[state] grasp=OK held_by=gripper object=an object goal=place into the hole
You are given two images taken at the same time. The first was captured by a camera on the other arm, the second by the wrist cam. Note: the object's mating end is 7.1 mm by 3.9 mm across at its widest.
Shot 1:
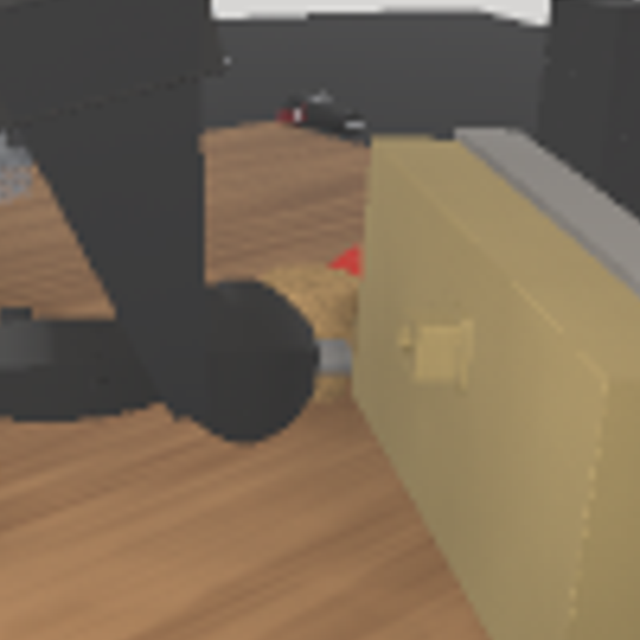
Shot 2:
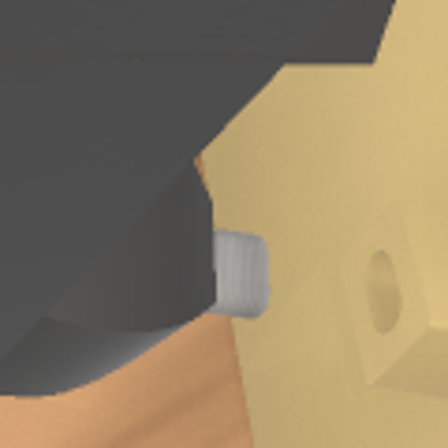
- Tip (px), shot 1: (347, 355)
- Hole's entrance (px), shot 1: (406, 341)
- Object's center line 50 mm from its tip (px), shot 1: (36, 370)
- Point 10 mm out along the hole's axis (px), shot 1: (346, 341)
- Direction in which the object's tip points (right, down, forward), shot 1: [0.97, -0.06, 0.23]
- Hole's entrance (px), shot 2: (382, 291)
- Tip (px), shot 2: (257, 277)
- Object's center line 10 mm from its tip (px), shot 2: (143, 261)
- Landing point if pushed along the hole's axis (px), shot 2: (358, 295)
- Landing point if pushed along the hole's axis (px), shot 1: (402, 355)
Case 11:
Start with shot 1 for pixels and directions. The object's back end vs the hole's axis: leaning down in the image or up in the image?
Down
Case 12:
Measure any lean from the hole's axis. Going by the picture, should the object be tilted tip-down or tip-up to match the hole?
tip-down
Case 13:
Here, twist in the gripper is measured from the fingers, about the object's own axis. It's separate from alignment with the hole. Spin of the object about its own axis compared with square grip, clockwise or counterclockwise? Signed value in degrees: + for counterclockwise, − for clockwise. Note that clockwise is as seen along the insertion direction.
-17.5
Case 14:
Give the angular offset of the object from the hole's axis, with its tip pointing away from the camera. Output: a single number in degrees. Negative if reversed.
1.2
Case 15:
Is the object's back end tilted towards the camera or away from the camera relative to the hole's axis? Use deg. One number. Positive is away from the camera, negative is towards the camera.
-1.2
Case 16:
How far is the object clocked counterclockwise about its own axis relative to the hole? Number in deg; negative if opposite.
-16.7
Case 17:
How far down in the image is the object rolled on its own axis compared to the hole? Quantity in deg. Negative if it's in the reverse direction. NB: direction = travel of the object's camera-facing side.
16.7
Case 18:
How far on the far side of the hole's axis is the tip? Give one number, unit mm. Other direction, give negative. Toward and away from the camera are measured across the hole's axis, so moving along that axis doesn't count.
3
